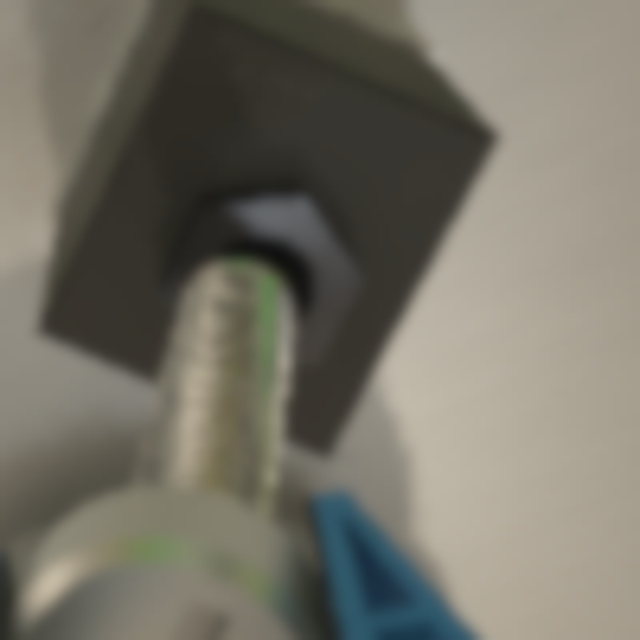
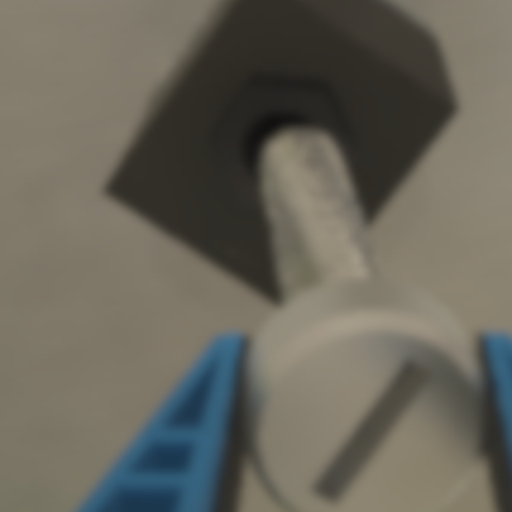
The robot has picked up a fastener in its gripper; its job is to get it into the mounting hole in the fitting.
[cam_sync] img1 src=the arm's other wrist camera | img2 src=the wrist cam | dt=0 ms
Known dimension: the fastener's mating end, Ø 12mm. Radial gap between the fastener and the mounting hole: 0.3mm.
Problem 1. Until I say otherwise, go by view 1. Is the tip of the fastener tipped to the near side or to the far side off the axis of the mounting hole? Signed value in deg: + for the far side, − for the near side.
0

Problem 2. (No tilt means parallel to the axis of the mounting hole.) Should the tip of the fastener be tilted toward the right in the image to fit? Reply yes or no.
no

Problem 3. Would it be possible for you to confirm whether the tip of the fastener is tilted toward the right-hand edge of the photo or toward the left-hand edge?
It is tilted toward the right-hand edge.
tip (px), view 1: [238, 308]
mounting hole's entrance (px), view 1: [261, 286]
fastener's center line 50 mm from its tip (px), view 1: [190, 558]
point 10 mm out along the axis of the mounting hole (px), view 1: [268, 320]
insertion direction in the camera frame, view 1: [0.05, -0.21, 0.98]
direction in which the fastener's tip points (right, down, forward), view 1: [0.19, -0.24, 0.95]
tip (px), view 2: [300, 164]
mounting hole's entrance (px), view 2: [282, 150]
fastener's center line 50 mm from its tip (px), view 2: [346, 336]
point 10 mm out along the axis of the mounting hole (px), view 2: [278, 174]
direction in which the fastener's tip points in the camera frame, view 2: [-0.08, -0.21, 0.97]
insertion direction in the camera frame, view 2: [0.05, -0.21, 0.98]
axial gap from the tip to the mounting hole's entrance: 0.0056 m
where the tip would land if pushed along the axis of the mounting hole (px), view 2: [302, 151]
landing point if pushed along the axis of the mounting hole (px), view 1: [235, 290]

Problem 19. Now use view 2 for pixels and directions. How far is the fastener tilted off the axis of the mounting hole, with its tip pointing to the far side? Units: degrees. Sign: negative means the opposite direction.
1
